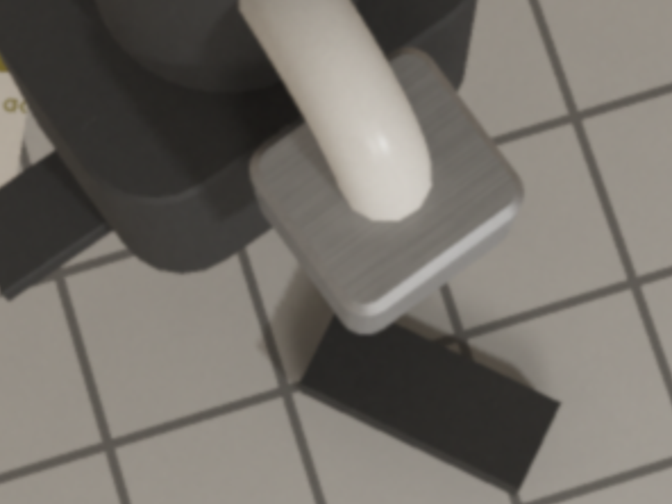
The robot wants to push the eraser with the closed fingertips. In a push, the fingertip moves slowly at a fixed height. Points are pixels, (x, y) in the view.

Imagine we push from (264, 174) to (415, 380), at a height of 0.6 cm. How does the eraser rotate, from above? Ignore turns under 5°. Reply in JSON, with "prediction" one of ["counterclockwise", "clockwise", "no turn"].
{"prediction": "counterclockwise"}
